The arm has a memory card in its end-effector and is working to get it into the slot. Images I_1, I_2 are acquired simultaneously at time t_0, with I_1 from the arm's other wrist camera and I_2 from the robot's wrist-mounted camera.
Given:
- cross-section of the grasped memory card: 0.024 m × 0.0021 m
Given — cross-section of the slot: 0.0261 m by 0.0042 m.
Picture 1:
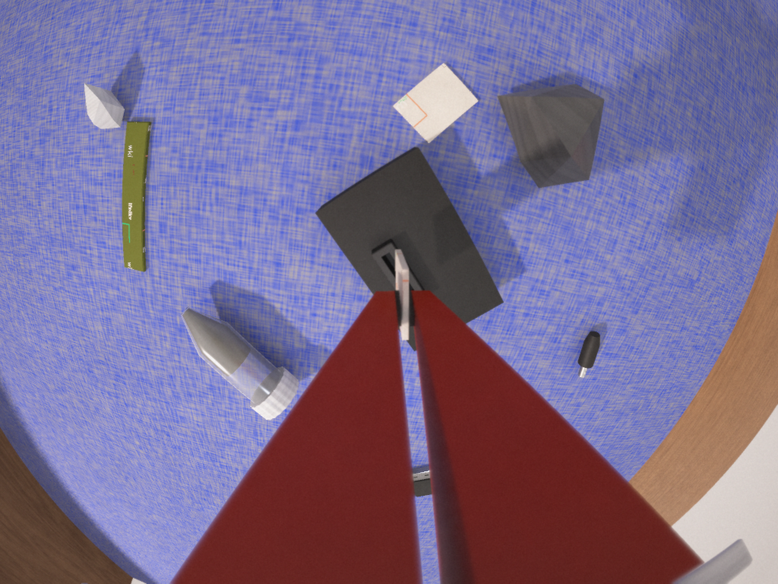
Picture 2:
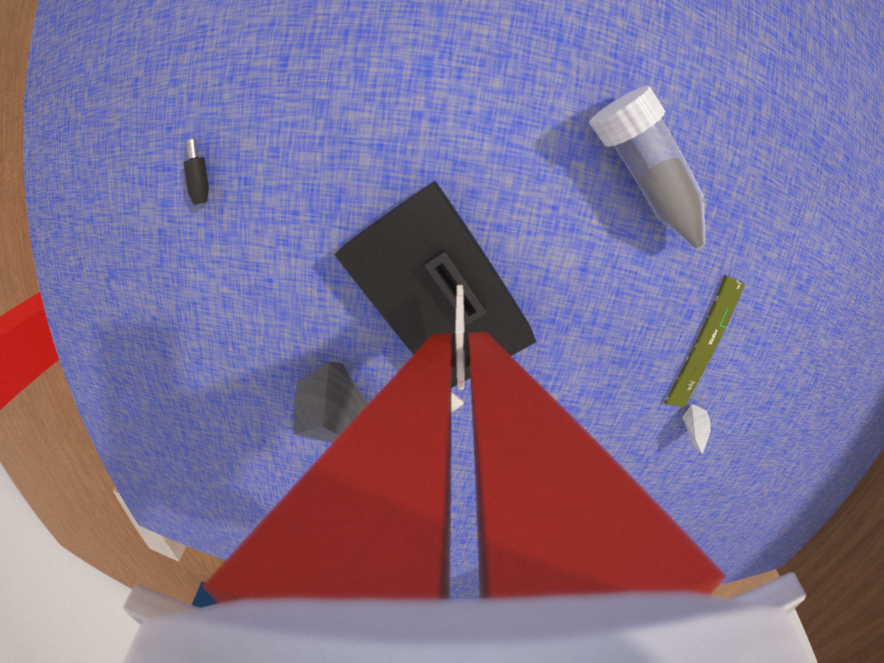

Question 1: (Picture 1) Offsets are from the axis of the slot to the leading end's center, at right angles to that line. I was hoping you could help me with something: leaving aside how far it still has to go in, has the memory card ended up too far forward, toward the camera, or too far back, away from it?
forward

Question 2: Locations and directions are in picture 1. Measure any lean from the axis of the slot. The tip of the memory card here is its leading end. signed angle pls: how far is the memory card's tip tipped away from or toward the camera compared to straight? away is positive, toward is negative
+6.6°

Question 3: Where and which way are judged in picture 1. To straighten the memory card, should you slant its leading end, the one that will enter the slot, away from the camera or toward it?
toward

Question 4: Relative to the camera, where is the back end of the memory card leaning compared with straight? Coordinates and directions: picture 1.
Toward the camera

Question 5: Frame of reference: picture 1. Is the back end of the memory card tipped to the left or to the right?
right

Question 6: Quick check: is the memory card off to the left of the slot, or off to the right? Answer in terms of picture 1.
It's off to the left.

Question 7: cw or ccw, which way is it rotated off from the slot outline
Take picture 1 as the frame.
cw

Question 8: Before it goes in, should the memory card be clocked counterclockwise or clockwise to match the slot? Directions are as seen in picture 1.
counterclockwise
